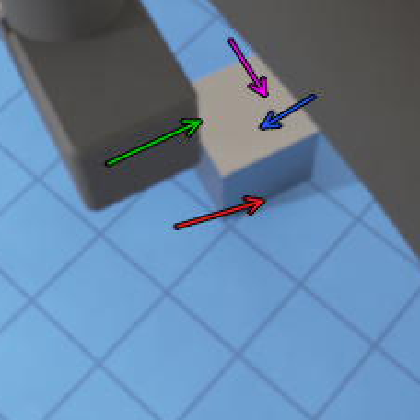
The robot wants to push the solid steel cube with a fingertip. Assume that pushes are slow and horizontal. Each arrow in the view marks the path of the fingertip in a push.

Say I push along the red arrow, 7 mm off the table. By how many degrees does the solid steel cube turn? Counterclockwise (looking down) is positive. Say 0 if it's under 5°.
20
